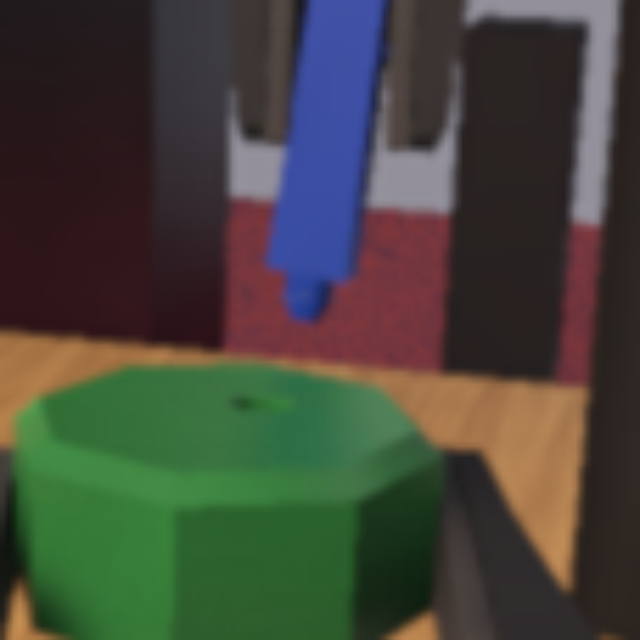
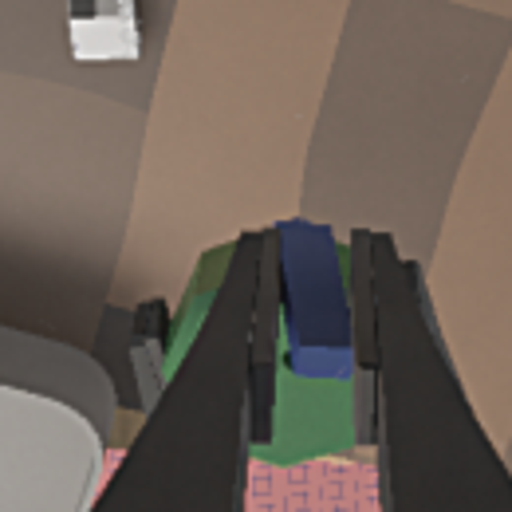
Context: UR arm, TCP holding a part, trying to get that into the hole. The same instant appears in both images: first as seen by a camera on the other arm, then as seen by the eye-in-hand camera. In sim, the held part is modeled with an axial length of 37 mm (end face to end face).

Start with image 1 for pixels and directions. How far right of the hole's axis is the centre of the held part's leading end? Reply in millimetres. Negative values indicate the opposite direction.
3.6

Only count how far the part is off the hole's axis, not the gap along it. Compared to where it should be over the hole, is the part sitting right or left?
right

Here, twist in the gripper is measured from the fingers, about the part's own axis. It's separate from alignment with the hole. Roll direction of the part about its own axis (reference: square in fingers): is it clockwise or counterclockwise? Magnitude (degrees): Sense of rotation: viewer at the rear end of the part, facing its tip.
Hard to tell from this view: somewhere between 34° clockwise and 1° counterclockwise. A closer look or another angle would help.

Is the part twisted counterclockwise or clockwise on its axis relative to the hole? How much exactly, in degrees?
Hard to tell from this view: probably between 18° clockwise and 16° counterclockwise. I'd look again from closer, or from another side.

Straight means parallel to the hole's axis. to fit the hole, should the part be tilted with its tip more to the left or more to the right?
right

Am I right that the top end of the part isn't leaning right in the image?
No

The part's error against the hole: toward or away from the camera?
Away

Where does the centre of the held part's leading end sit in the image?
(305,318)

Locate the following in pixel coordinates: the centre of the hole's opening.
(262,403)

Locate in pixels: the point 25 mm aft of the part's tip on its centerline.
(344,56)

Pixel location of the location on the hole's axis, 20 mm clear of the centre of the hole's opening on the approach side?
(270,169)

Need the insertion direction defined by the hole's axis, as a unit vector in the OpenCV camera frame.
[-0.03, 0.94, 0.35]

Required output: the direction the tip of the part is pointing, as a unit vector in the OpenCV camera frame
[-0.13, 0.93, 0.34]

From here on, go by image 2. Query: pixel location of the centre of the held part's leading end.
(297,224)

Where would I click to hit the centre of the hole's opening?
(299,359)

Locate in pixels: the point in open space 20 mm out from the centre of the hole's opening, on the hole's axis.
(297,439)

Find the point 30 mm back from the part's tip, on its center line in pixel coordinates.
(319,331)

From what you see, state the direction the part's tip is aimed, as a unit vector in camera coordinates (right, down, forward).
[-0.10, -0.47, 0.88]

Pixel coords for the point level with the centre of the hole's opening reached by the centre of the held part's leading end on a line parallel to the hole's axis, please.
(298,218)

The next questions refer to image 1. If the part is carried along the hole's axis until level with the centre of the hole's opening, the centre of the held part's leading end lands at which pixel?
(304,335)
